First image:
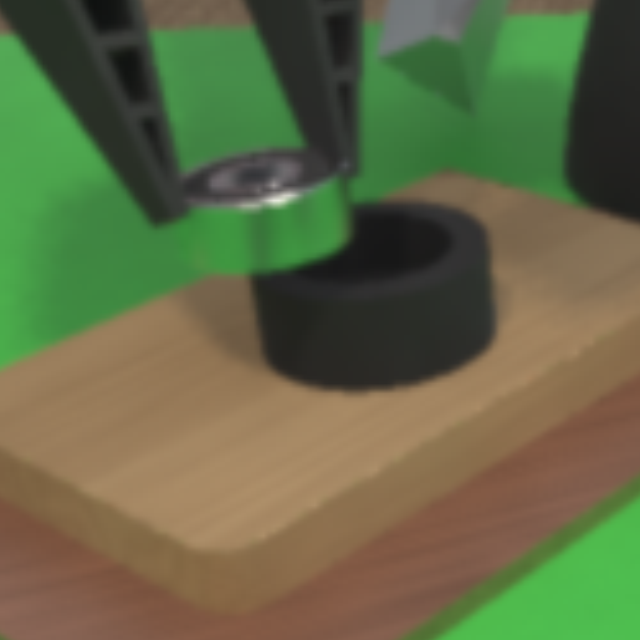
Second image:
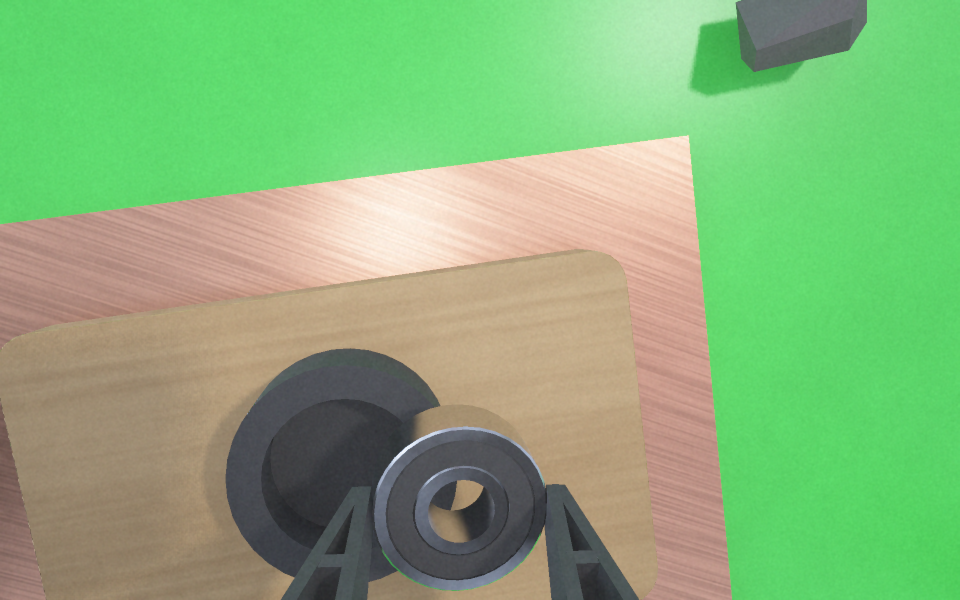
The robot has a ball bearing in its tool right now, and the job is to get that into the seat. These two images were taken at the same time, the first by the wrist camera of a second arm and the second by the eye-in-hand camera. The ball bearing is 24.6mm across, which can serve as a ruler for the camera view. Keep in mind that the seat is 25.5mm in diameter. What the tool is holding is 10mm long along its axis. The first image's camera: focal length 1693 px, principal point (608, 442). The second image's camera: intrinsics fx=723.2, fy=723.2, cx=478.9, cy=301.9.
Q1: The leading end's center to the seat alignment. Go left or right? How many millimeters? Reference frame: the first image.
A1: 13.8 mm right
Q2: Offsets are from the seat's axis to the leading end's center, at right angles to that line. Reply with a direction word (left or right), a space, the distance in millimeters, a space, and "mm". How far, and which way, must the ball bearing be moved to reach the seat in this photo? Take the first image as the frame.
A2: right 13.8 mm
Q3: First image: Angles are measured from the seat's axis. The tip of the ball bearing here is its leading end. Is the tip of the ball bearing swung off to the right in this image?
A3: Yes.
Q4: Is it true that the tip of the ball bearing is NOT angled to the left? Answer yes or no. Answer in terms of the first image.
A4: yes
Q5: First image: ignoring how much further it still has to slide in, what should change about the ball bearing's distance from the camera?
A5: make it farther
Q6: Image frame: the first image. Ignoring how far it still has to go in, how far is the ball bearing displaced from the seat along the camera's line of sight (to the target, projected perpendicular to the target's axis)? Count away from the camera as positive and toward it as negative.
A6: -9.6 mm
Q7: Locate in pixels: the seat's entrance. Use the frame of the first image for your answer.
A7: (368, 246)
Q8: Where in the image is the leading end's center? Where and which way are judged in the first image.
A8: (270, 239)
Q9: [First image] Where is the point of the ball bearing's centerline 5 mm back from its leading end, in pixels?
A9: (262, 206)
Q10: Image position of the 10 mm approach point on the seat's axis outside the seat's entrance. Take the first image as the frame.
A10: (360, 184)
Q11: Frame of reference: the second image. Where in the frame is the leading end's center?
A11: (453, 481)
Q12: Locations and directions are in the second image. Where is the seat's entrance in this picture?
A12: (344, 477)
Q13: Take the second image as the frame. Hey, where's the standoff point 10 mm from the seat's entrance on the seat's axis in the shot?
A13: (340, 502)
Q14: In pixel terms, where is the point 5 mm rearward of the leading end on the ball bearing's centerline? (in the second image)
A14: (457, 496)
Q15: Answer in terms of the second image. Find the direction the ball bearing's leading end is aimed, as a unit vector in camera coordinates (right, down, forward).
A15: [-0.14, -0.19, 0.97]
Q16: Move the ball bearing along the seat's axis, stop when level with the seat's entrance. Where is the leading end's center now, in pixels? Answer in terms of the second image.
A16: (449, 465)
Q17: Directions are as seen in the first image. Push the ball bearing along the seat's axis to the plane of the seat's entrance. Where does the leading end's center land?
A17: (277, 285)
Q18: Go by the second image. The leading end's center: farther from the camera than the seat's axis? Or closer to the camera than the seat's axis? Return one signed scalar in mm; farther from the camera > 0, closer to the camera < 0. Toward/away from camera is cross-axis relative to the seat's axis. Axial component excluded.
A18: -0.4
